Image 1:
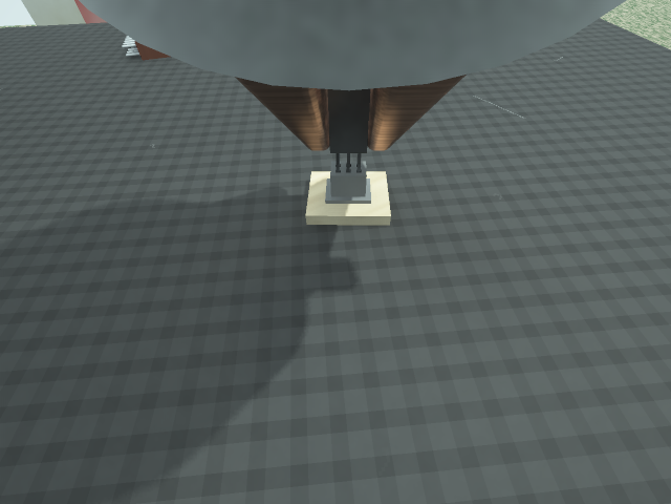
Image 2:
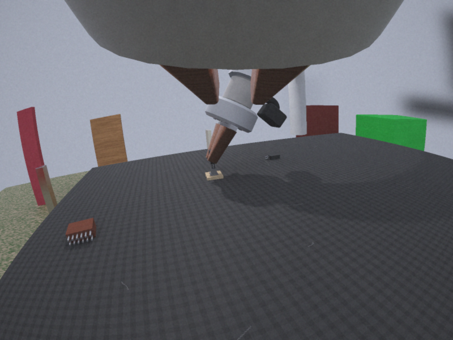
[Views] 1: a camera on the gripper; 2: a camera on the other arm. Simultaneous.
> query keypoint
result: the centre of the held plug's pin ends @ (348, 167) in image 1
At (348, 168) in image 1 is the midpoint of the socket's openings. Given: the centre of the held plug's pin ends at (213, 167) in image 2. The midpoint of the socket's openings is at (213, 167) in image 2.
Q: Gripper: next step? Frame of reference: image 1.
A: It's lined up and straight, so push it straight in.
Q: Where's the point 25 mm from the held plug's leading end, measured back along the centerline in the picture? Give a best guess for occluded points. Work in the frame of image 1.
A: (349, 91)
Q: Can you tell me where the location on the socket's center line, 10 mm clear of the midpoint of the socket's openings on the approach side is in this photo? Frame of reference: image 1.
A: (348, 141)
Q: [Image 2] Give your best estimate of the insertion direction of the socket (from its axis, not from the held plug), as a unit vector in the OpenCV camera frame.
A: [0.07, 0.95, 0.30]
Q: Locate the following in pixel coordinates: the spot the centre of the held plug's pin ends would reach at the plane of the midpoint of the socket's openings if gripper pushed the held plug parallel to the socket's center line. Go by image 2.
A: (213, 167)
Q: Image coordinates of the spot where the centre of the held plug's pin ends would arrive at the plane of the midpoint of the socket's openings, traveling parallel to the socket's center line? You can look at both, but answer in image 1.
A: (348, 168)
